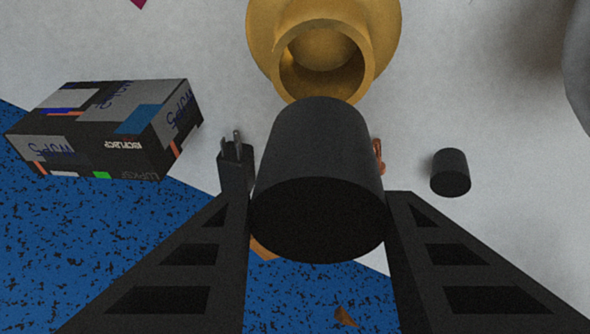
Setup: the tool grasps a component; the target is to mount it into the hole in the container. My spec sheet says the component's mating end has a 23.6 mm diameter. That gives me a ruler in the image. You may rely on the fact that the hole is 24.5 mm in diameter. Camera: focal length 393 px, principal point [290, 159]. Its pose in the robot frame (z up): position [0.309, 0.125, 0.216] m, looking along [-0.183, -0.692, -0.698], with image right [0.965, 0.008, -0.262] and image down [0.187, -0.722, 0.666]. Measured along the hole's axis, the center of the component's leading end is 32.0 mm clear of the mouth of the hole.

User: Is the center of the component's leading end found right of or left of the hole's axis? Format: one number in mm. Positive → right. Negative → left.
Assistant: 0
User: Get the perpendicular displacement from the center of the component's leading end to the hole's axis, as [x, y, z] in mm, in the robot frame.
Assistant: [0.3, -0.2, 0.0]
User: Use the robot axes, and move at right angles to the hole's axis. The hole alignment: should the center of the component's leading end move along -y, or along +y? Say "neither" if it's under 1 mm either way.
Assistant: neither
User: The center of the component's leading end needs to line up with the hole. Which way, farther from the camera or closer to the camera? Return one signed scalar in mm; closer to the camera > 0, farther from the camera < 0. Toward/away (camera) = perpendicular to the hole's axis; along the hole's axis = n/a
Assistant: 0
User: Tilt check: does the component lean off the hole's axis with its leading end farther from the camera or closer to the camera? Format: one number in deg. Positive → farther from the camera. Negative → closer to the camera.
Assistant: -4.6
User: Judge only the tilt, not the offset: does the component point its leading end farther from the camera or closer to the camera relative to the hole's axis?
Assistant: closer
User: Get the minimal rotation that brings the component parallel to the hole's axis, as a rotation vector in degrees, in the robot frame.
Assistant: [-5, 0, 1]
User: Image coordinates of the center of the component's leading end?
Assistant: [319, 135]
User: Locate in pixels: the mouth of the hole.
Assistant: [321, 70]
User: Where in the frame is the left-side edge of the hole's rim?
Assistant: [278, 70]
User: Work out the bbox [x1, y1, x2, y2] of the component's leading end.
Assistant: [271, 96, 367, 169]
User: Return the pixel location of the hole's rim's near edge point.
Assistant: [322, 28]
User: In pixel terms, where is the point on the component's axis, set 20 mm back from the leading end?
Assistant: [317, 206]
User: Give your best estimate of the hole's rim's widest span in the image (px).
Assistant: 86 px
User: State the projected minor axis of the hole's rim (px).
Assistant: 79 px
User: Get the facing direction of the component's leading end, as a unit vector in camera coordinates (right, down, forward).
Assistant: [0.07, -0.69, 0.72]
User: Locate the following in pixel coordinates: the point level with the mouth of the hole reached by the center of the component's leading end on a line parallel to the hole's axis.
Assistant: [320, 70]
